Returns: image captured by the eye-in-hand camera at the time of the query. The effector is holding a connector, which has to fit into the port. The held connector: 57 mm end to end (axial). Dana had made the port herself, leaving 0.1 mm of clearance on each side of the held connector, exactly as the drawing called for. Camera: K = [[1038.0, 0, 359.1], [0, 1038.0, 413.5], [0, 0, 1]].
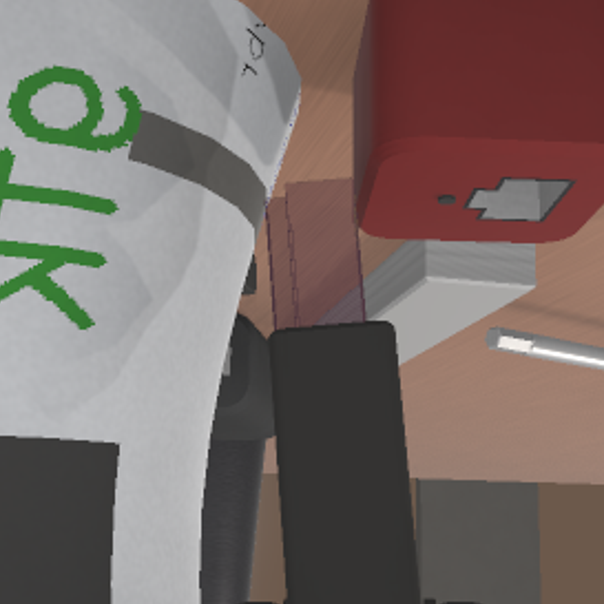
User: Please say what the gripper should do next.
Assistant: Tilt the connector's back end 5° left, pivoting on its leading end. Twist it 6° clockwise, as seen from its back end. Shift the connector 21 mm right and 9 mm away from the camera. Then push it straight in.
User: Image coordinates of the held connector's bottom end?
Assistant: (321, 202)
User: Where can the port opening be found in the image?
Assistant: (523, 200)
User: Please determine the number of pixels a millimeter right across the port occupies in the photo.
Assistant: 9.3
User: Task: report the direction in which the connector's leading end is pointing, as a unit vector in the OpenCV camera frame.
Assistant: [-0.09, -0.98, 0.19]
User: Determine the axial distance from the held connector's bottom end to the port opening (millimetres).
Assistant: 3 mm
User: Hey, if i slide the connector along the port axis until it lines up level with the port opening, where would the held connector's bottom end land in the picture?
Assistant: (321, 174)
